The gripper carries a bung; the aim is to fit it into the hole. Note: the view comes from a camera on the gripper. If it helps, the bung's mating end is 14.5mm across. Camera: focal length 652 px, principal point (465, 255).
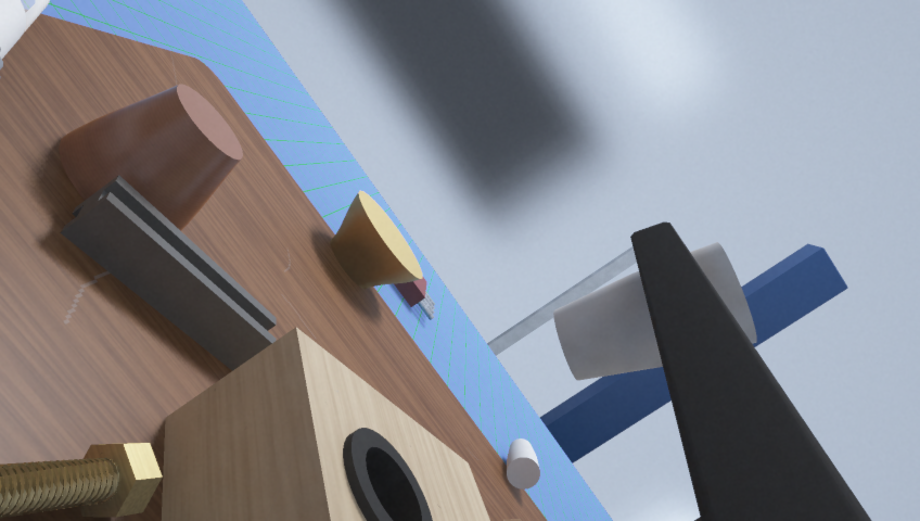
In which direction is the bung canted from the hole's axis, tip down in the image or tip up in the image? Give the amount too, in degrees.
16° up
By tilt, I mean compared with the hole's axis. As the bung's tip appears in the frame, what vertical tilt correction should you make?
Tip tilted down
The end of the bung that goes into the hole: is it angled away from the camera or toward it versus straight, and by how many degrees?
Away from the camera, 6°
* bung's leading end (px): (566, 345)
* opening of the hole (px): (394, 489)
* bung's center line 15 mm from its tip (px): (661, 315)
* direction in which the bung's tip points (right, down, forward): [-0.91, 0.33, 0.24]
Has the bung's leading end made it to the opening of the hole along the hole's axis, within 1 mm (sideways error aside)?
no
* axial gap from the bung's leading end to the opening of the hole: 35.4 mm
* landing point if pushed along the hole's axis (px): (382, 466)
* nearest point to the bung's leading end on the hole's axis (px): (581, 367)
